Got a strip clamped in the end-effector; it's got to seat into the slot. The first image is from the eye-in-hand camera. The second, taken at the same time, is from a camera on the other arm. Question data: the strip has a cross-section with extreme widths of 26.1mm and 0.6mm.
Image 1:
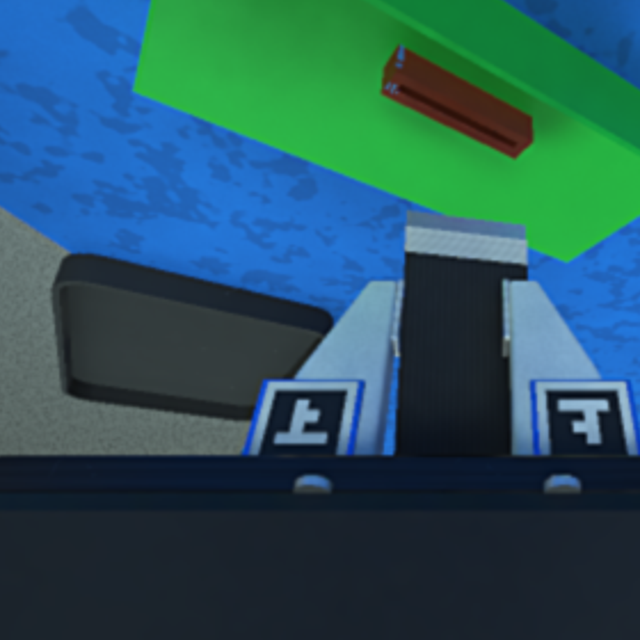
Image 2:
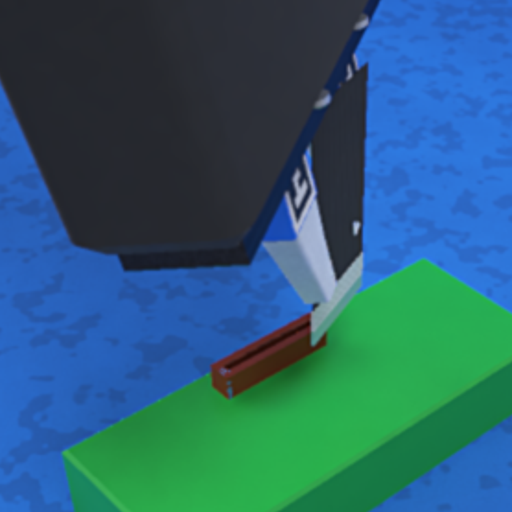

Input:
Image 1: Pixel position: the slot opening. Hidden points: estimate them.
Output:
(461,119)

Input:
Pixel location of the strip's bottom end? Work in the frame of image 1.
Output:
(467,218)

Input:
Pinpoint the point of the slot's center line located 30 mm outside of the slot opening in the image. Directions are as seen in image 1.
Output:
(459,246)

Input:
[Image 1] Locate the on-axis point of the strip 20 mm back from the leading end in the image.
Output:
(467,300)

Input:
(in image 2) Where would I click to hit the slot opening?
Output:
(270,343)

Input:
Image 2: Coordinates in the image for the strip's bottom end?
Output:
(337,314)

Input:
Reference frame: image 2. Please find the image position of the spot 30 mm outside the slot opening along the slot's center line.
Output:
(266,243)

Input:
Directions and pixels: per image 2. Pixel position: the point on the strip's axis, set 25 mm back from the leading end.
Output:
(338,226)

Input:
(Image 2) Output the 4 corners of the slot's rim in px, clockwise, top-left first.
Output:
(223,365), (309,319), (314,323), (228,369)

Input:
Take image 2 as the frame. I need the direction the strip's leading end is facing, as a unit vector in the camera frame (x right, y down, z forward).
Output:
[-0.04, 0.74, 0.67]

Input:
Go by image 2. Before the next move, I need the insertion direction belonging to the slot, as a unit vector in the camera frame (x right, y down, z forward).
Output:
[-0.04, 0.73, 0.68]

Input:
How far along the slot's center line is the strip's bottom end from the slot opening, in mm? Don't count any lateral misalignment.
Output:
11.9 mm

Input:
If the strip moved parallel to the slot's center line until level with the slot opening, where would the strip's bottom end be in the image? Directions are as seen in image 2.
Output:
(336,352)

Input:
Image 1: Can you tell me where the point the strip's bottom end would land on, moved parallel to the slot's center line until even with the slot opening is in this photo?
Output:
(467,174)

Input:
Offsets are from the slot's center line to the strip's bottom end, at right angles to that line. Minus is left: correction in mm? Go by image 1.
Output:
-1.5 mm

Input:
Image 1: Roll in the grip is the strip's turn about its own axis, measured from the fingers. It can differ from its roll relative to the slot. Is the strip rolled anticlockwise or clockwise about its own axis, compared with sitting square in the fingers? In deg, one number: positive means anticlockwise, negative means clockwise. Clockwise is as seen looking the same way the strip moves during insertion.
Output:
-13

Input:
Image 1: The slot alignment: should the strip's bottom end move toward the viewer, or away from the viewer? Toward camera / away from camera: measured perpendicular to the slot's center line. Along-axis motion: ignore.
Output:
toward

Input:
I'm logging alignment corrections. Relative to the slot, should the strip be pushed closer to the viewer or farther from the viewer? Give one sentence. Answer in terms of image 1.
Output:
It should be pushed closer to the viewer.

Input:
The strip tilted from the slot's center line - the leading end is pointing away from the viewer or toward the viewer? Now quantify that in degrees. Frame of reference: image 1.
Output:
0°

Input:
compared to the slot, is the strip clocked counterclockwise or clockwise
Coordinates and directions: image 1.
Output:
counterclockwise

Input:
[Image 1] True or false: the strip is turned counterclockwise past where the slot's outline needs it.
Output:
True
